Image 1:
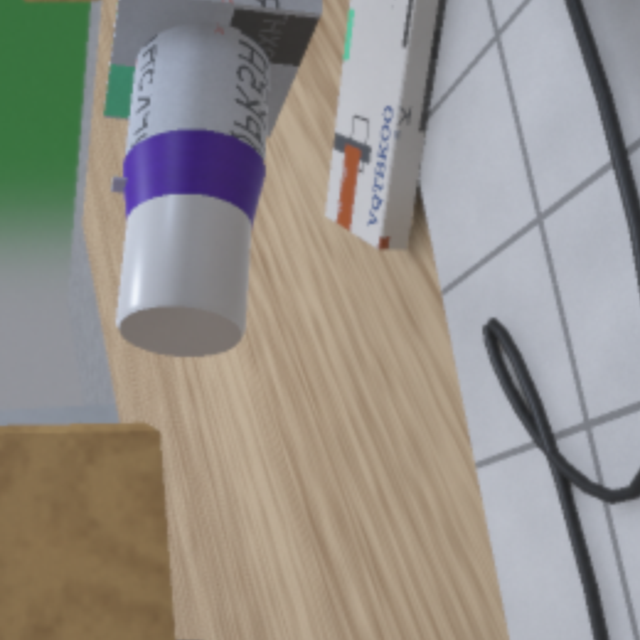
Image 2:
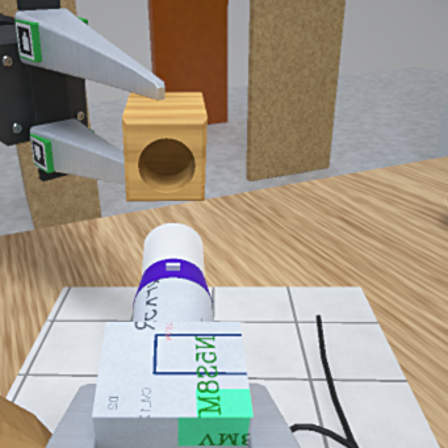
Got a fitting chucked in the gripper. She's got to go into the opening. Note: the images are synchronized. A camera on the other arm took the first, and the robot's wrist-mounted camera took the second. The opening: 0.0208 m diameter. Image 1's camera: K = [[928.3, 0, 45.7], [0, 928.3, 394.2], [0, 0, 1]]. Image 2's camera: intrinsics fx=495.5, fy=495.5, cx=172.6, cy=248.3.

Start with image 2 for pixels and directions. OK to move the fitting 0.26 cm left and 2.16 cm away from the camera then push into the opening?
No. That move goes the wrong way. Tilt the fitting's rear end 9° towards the camera, pivoting on its tip. Shift the fitting 0.26 cm left and 2.16 cm towards the camera. Then push it straight in.
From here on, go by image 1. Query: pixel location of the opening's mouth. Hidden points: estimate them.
(46, 452)
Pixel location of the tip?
(179, 333)
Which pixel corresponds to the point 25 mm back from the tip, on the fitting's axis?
(191, 196)
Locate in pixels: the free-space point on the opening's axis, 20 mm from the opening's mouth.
(43, 328)
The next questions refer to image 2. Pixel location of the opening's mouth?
(166, 166)
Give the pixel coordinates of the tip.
(173, 245)
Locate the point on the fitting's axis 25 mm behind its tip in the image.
(173, 295)
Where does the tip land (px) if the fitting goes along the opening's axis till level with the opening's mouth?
(173, 220)
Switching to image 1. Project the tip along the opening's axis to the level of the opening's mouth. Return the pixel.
(189, 454)
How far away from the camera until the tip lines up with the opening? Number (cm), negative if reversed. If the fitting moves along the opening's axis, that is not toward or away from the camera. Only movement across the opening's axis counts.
-0.47
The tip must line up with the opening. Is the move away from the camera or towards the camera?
towards
